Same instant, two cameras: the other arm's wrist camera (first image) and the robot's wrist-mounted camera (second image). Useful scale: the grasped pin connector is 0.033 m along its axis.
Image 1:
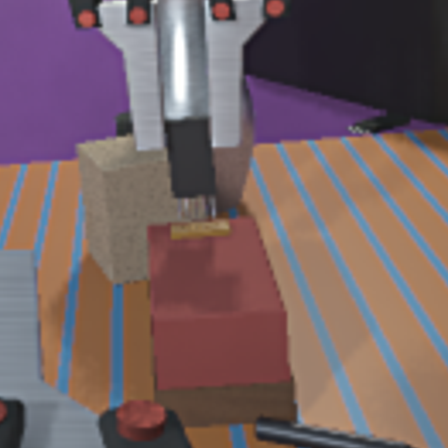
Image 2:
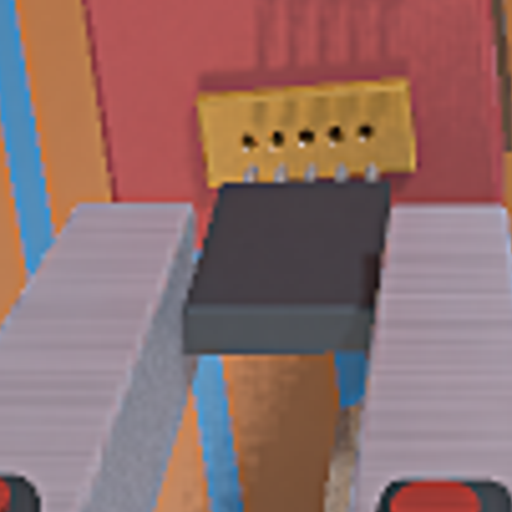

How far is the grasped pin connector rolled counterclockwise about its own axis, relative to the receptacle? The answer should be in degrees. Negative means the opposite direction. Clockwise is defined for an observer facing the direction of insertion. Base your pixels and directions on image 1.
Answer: -5

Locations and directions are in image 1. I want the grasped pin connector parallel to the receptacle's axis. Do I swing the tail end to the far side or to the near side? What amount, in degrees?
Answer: far side, 3°

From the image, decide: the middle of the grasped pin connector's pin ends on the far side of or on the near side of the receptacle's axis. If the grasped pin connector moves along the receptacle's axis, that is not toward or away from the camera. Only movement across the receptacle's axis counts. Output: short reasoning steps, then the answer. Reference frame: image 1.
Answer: Image 1: tip at [197, 217], receptacle at [199, 226]
Image 2: tip at [311, 169], receptacle at [306, 137]
Let g be the gap along the axis, d the offset away from image 1's camera, and s the offset to the right in image 1
s ≈ -0.5 mm
In image 1 it looks 2.9 mm out along the axis: 0.93 g + 0.36 d = 2.9
In image 2 it looks 2.5 mm out along the axis: 0.39 g + 0.88 d + 0.26 s = 2.5
Solving: g = 2.4 mm, d = 1.9 mm
=> far side

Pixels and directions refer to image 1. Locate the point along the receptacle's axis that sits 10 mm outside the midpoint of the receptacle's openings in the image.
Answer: [197, 196]

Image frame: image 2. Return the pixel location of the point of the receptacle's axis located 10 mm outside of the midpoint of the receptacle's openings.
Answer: [295, 184]

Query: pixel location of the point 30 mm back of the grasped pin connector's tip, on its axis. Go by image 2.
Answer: [286, 315]

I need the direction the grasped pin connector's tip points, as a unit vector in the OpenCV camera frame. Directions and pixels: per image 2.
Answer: [-0.04, -0.22, 0.97]

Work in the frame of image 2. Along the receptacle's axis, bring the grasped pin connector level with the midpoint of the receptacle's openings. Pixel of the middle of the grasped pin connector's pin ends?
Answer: [314, 159]

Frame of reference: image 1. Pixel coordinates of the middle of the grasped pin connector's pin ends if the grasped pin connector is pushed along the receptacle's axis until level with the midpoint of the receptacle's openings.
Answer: [197, 224]

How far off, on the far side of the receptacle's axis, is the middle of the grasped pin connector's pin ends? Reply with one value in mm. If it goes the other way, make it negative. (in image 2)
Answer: 1.8

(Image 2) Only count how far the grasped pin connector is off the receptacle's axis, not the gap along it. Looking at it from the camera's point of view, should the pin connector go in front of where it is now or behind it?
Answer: front

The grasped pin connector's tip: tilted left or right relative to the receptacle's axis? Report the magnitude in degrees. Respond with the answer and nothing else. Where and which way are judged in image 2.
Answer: left, 1°
